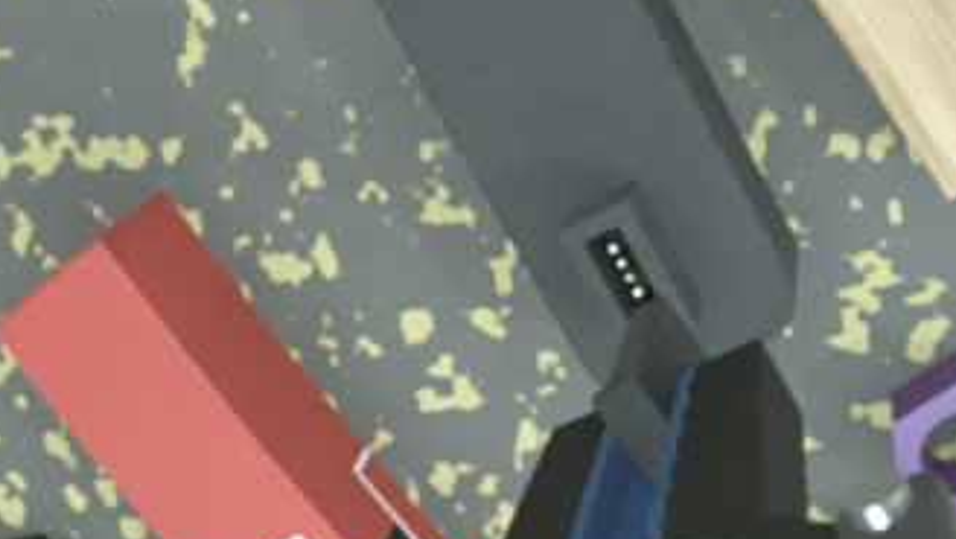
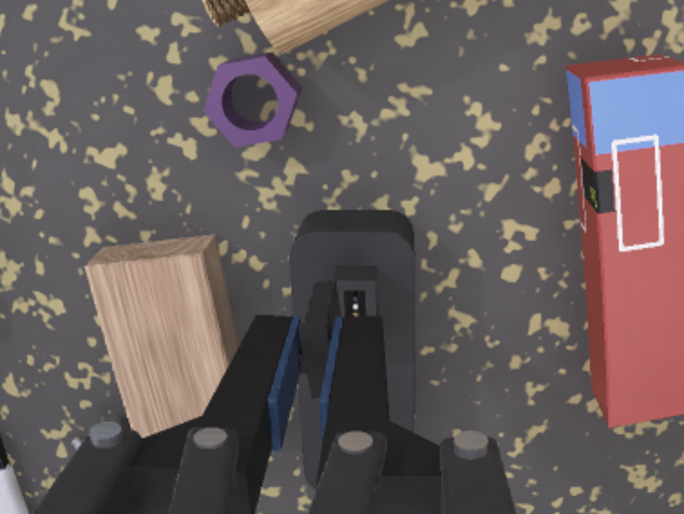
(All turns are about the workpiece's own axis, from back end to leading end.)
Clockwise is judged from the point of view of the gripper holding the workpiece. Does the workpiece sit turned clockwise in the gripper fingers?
No
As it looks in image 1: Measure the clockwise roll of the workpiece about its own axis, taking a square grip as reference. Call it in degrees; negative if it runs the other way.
-6.7
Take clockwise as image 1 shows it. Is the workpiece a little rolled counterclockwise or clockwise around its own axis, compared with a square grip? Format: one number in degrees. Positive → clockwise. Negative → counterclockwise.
-6.7
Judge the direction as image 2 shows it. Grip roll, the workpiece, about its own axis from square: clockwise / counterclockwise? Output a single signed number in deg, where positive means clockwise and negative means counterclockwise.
-6.7
